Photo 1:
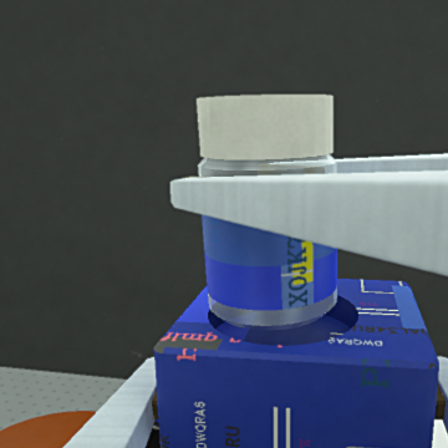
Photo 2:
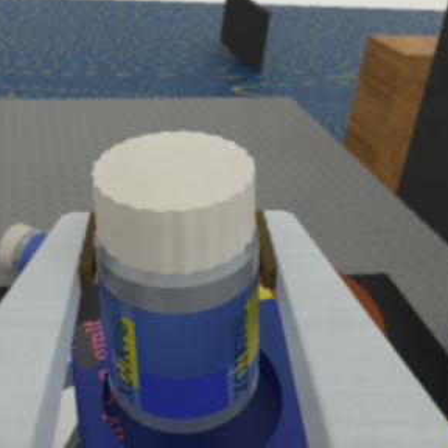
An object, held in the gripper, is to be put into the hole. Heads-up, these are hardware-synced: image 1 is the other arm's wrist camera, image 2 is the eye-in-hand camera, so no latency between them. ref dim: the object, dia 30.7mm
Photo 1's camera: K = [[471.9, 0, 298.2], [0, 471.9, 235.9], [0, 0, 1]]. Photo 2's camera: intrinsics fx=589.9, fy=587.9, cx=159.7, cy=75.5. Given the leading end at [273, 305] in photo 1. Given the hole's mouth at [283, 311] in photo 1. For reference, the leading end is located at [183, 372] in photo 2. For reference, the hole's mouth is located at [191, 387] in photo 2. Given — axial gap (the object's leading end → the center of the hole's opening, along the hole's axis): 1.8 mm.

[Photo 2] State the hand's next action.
It's lined up and straight, so slide it straight in.
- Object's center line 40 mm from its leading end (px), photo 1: [266, 137]
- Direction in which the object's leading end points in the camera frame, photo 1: [0.02, 0.97, 0.25]
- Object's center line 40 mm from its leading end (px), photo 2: [174, 207]
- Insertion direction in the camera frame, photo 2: [0.02, 0.93, 0.37]
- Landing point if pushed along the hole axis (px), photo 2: [183, 379]
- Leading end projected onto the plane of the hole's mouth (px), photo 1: [273, 312]

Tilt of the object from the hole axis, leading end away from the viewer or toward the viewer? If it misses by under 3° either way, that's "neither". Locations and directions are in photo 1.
neither

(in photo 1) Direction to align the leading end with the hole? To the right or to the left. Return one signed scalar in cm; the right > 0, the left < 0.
0.25

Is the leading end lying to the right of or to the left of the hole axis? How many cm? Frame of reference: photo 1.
Left, 0.25 cm
